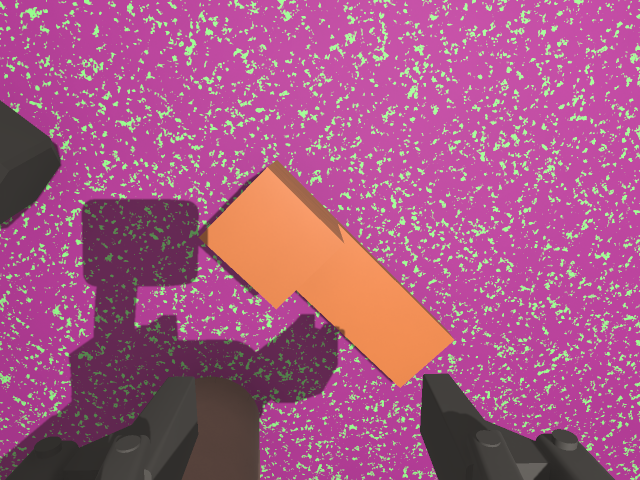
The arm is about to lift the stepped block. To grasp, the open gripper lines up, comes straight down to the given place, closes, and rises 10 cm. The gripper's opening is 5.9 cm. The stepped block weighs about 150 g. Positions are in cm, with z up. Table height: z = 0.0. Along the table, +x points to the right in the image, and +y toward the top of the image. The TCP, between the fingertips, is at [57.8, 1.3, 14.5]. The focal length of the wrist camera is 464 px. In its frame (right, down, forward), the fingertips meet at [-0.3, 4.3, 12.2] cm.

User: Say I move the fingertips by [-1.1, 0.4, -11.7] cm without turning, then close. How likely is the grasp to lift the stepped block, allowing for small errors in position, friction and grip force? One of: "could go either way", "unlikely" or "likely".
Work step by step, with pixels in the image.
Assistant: Open fingertips: [228, 268] and [345, 267]
Their height above the table: 2.8 cm
Way in: clear.
The fingers overlap it by 3.4 cm from their tips.
They meet a corner or a slope.
That's too steep for friction to hold.
Answer: unlikely
